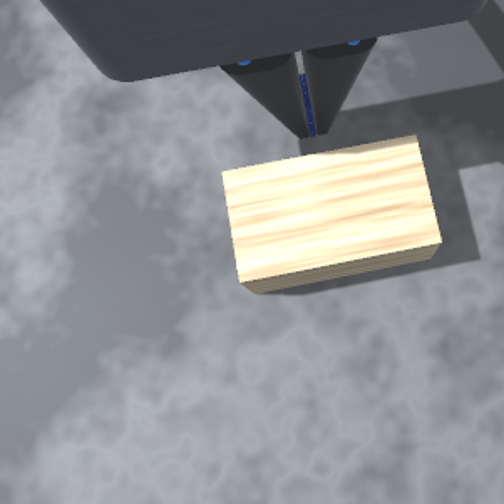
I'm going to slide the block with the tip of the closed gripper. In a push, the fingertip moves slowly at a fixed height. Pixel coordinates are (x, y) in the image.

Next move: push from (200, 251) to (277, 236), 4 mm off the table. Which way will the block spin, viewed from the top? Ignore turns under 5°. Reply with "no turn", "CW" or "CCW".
no turn
